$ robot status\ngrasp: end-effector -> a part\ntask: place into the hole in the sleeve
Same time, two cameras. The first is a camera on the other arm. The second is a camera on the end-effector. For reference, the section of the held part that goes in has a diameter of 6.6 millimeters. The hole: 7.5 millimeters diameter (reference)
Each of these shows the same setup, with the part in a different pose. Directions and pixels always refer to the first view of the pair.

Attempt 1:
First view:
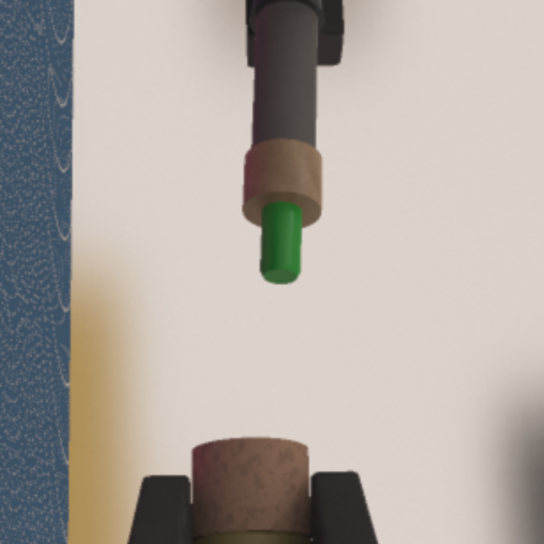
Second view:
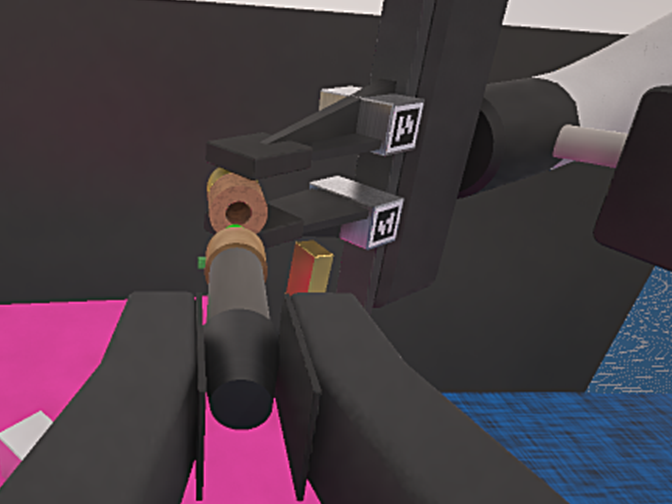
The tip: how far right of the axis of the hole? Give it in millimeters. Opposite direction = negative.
5.4
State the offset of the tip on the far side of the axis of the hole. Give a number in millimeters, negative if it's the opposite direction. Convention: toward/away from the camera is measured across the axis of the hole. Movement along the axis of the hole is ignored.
3.7
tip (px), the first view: (280, 277)

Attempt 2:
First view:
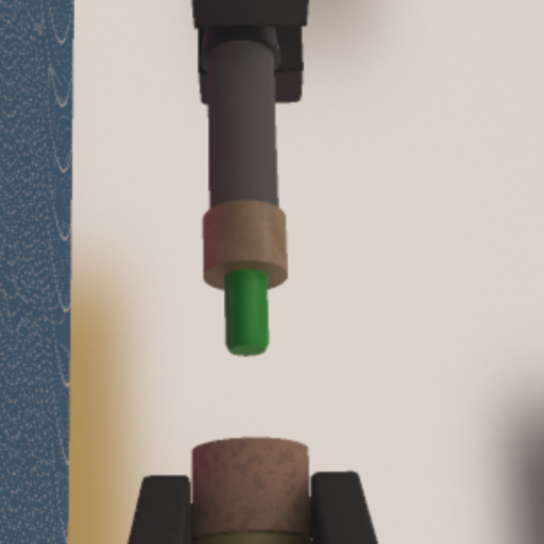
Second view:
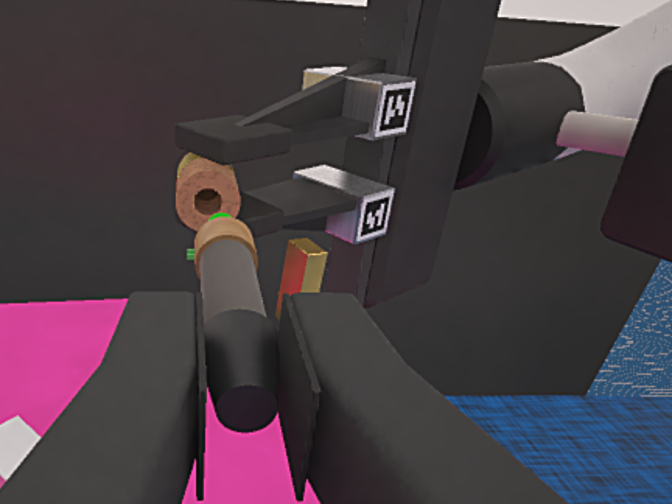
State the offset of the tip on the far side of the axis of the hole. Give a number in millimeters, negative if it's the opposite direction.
-2.6
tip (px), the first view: (247, 350)

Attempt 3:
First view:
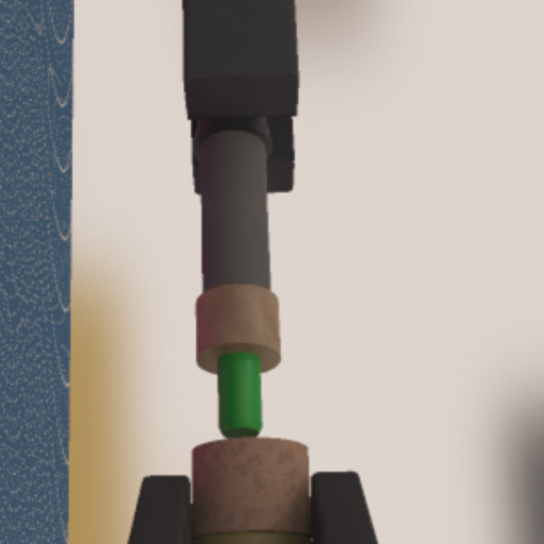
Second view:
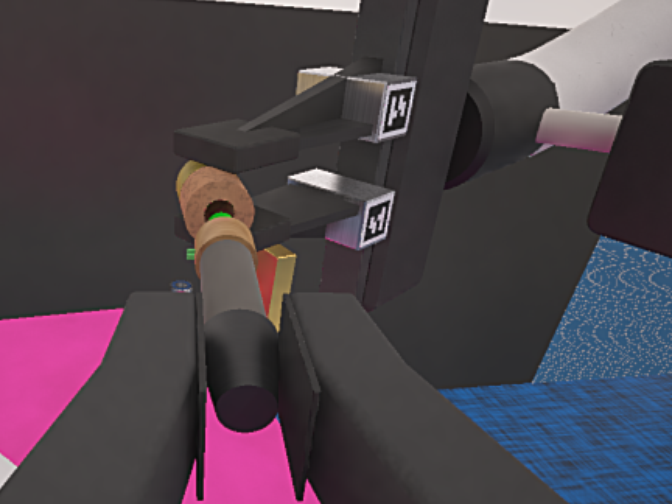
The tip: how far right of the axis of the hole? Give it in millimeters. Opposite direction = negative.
-1.3
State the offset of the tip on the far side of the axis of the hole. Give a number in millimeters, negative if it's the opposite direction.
0.0
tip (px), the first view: (240, 434)

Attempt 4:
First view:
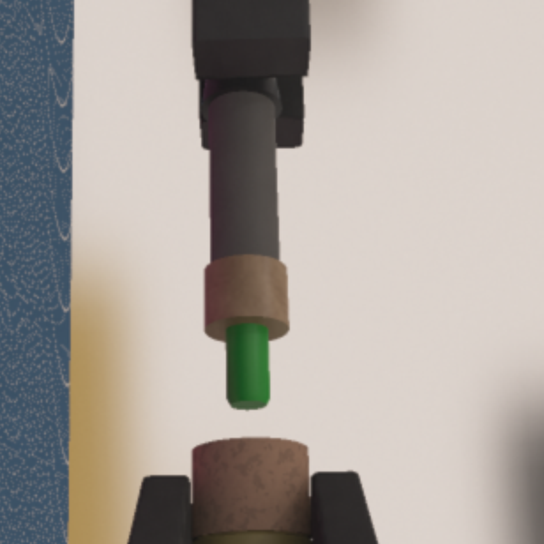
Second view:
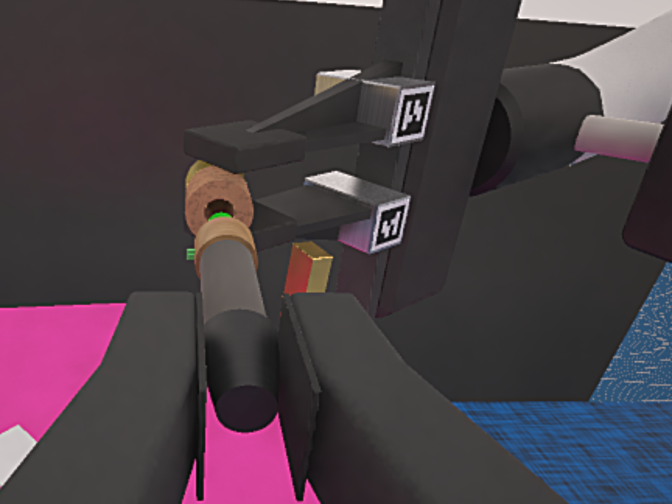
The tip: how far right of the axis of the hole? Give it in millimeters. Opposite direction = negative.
0.0
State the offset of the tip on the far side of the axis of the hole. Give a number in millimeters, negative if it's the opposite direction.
0.0
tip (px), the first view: (248, 405)

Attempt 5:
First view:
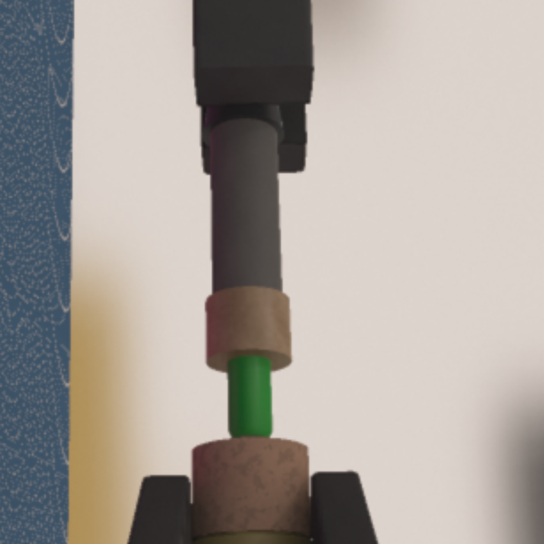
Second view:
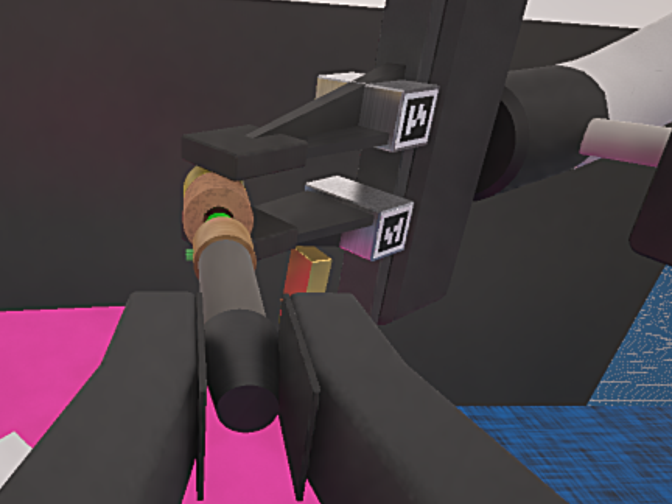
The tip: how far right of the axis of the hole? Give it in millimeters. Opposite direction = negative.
0.2
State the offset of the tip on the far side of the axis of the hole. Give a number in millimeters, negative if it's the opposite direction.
0.0
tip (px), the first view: (250, 439)

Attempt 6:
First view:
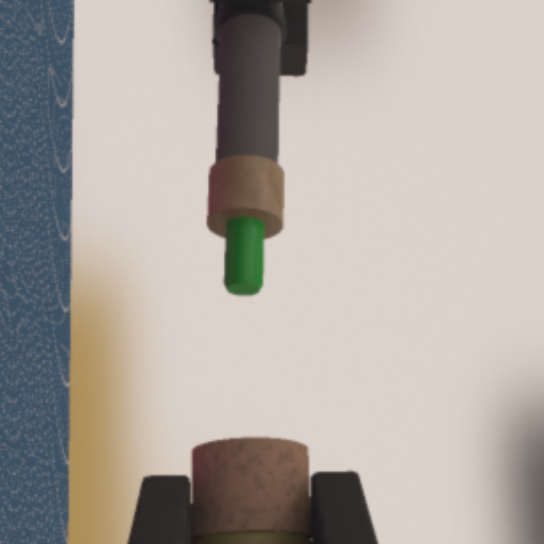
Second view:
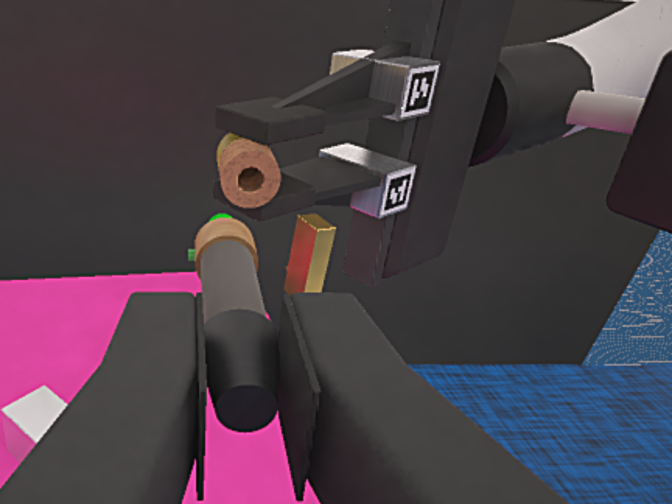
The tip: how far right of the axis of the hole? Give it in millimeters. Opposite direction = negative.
-0.4
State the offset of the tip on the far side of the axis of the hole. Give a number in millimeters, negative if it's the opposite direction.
10.3
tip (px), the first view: (243, 290)
